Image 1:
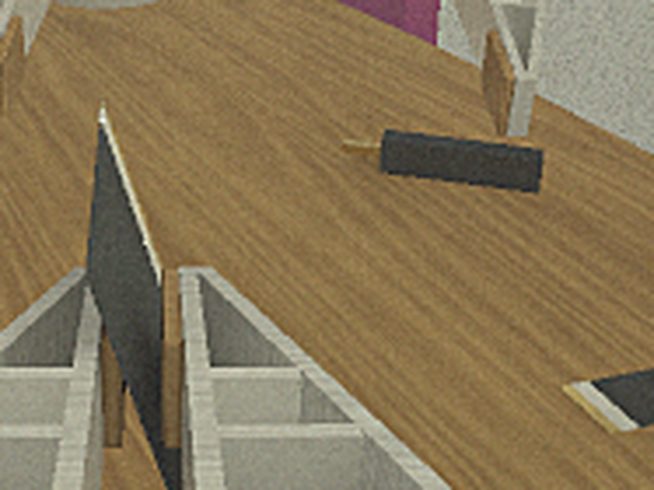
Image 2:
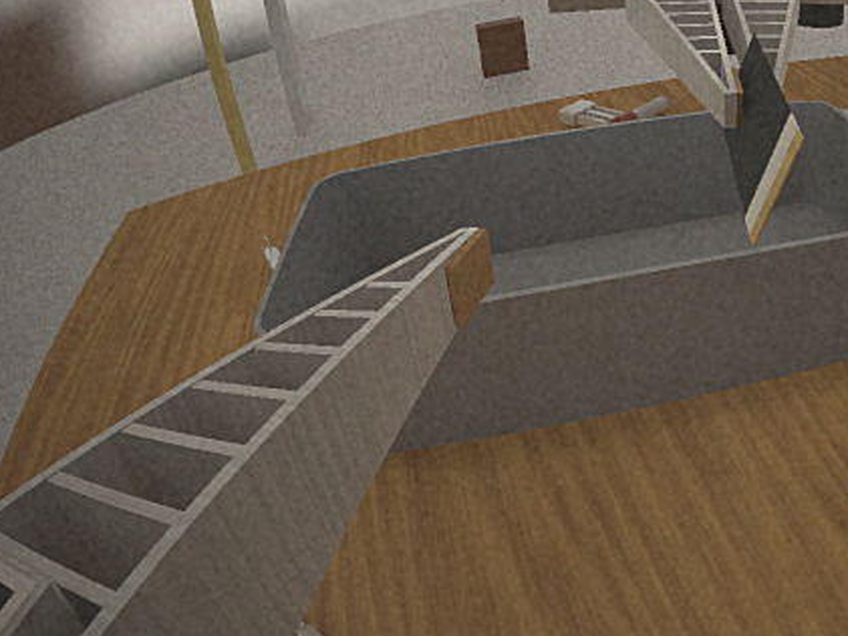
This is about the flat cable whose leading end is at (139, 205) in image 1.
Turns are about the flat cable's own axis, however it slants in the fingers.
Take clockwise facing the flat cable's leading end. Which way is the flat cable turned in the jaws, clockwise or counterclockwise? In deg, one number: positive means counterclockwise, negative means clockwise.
-18.4

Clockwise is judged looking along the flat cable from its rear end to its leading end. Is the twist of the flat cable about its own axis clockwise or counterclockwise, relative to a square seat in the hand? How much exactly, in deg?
18.4 deg counterclockwise

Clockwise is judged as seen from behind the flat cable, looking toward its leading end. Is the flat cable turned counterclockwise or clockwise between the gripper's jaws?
counterclockwise

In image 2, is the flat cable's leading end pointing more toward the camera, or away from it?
toward

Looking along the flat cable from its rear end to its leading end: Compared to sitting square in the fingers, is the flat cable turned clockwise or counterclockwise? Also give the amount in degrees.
18.4 deg counterclockwise
